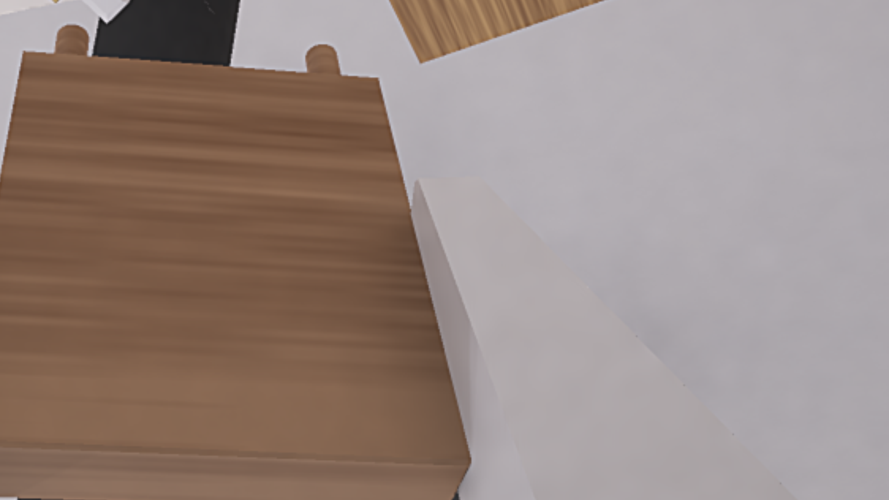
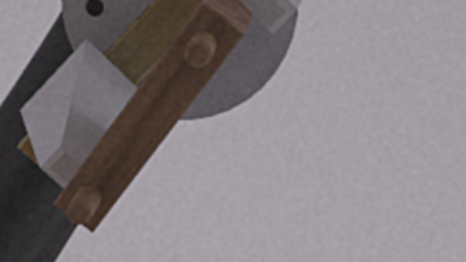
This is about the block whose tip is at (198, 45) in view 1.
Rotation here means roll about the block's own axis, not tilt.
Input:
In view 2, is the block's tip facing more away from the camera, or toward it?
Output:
toward

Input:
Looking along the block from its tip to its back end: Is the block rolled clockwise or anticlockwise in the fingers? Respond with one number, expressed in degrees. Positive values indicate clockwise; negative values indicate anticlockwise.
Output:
-8

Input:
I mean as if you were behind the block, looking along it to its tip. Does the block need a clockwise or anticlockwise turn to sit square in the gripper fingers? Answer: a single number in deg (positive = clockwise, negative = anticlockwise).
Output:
-8
